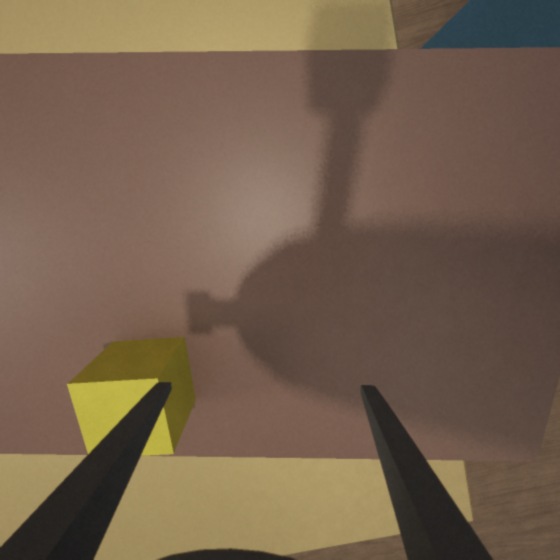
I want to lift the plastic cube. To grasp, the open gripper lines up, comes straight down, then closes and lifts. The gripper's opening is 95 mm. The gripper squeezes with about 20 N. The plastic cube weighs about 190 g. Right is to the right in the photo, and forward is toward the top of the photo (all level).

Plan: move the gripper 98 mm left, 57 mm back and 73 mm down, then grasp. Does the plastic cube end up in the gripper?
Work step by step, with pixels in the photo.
Open fingertips: [83, 392] and [206, 394]
Their height above the table: 25 mm
Way in: clear.
The fingers overlap it by 34 mm from their tips.
Width at the pads: 59 mm
Once gripped, the pads press on it about 5° from head-on.
Weight: about 190 g
Center of mass: [140, 393], 4 mm horizontally from the middle of where it's gripped
The pads can hold that.
Answer: Yes.

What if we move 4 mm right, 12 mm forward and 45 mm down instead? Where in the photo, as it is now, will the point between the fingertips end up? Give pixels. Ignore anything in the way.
[276, 326]
